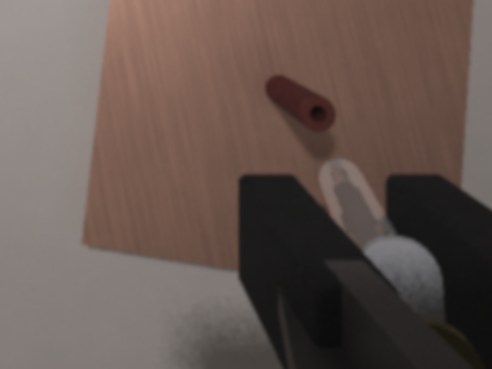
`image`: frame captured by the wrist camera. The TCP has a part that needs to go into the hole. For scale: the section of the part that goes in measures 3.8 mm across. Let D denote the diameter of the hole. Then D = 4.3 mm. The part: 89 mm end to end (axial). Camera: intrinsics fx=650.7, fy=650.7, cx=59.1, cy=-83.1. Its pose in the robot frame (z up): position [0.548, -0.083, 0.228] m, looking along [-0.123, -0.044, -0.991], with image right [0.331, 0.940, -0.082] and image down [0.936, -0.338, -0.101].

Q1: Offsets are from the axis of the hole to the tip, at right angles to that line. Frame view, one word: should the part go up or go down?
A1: up
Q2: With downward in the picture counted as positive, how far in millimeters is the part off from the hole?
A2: +10.3 mm
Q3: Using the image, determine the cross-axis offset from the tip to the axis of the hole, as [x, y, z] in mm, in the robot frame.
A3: [-9.9, 3.1, 0.0]
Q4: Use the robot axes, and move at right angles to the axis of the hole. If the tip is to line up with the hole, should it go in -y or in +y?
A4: +y
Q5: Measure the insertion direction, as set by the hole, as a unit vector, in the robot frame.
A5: [0.00, 0.00, -1.00]
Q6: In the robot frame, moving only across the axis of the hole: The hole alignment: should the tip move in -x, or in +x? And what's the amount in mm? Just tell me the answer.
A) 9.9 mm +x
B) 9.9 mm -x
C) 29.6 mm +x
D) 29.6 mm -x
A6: B
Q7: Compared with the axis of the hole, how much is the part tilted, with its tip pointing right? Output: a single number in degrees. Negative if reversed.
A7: 12
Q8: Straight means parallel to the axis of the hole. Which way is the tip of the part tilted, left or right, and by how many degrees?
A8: Right, 12 degrees
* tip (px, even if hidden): (334, 166)
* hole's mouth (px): (318, 113)
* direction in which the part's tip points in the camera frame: [0.28, 0.10, 0.95]
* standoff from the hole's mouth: 10.4 mm
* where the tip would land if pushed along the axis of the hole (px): (321, 155)
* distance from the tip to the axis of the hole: 10.3 mm
